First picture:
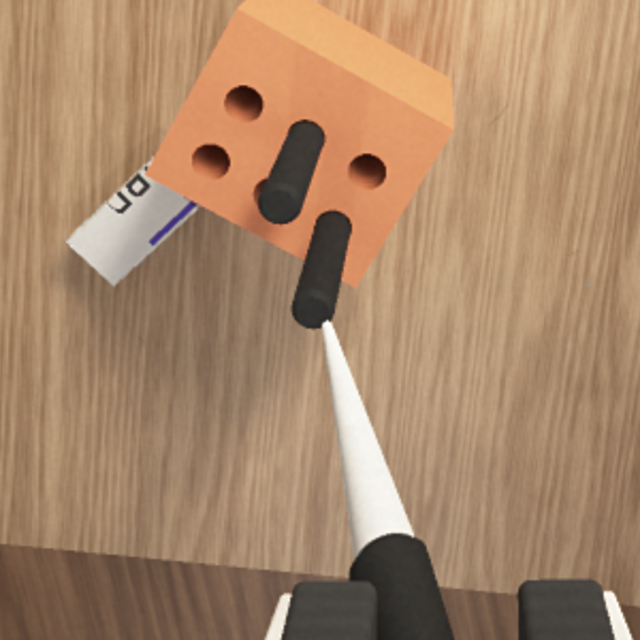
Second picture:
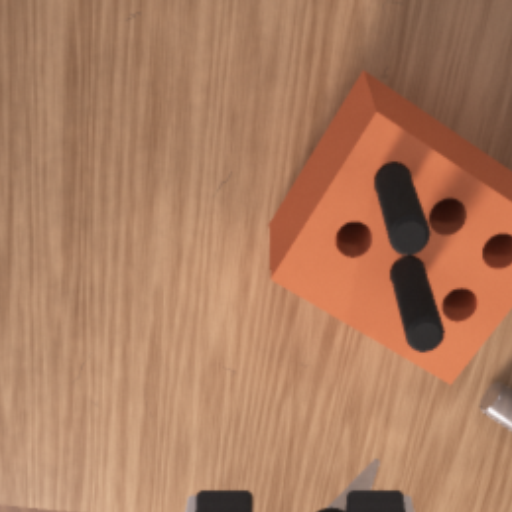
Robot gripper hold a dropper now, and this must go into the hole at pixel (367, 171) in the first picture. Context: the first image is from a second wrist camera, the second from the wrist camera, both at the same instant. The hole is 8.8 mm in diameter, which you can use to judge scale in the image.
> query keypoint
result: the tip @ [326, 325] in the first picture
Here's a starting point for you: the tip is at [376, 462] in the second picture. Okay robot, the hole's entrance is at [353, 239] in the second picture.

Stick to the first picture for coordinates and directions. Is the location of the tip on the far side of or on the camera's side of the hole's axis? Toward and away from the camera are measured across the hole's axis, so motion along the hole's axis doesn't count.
Camera's side
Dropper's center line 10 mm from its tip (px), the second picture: [365, 480]
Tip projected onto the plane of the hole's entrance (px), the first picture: [369, 122]
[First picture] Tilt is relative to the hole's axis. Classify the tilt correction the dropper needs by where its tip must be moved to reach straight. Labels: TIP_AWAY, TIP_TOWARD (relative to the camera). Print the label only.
TIP_AWAY
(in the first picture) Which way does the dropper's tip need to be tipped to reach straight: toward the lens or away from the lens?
Away from the lens, by 8.6°.
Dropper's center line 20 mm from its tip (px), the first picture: [358, 447]
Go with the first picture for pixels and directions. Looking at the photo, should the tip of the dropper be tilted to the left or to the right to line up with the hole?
To the right.
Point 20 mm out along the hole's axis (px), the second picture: [360, 272]
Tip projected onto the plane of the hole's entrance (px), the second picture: [347, 287]
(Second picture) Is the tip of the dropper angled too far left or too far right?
Too far right
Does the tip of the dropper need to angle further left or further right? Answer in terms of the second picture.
Further left
